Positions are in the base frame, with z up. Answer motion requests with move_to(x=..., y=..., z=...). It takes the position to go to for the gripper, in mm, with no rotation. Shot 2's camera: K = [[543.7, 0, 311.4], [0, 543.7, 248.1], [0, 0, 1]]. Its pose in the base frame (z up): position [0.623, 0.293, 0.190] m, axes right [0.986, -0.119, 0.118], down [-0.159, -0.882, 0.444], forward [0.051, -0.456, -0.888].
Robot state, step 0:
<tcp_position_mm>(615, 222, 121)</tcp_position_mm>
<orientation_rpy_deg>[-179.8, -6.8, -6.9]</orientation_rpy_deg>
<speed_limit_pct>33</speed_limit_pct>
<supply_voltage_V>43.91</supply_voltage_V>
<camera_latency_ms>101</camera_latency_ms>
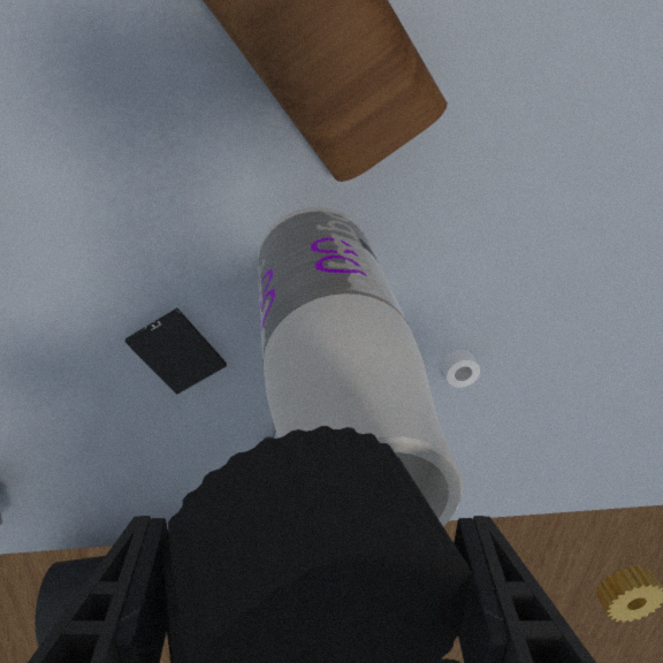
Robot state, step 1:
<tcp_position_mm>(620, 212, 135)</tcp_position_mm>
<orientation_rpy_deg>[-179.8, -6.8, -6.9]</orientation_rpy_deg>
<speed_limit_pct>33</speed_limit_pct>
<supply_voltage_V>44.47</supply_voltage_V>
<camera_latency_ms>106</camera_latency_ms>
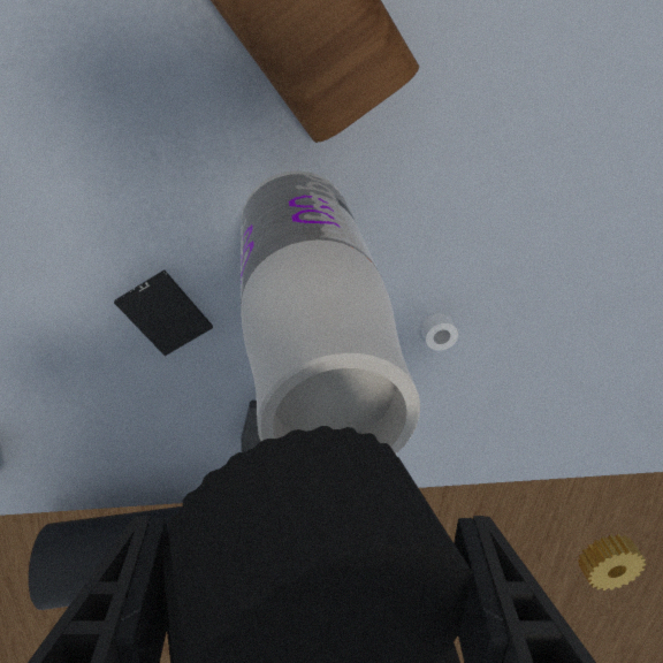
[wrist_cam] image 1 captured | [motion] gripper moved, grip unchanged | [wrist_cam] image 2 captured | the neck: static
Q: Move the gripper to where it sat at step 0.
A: move_to(x=615, y=222, z=121)

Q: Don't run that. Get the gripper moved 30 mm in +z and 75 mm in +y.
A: move_to(x=620, y=287, z=165)
